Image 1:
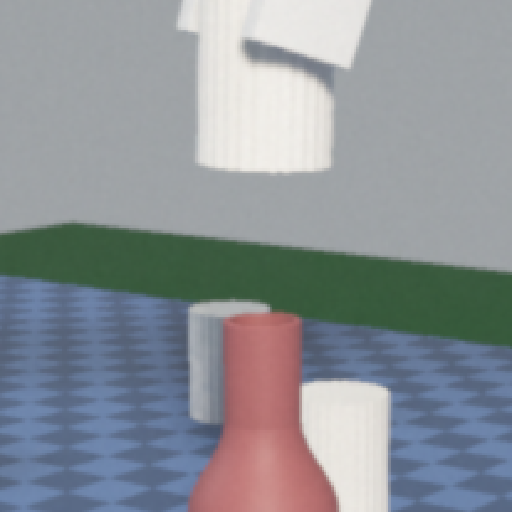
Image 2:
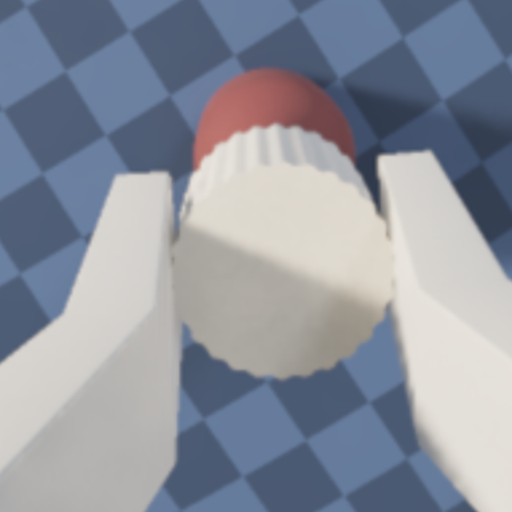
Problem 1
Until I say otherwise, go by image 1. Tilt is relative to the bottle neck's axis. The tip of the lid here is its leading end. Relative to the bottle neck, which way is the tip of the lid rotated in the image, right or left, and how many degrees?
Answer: Left, 2 degrees
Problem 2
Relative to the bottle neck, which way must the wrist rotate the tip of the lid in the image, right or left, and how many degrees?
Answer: Right, 2 degrees
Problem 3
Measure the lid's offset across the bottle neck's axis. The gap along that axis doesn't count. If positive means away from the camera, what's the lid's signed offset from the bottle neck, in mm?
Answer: -1.4 mm
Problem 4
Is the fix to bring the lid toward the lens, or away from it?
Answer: Away from the lens, 1.4 mm.
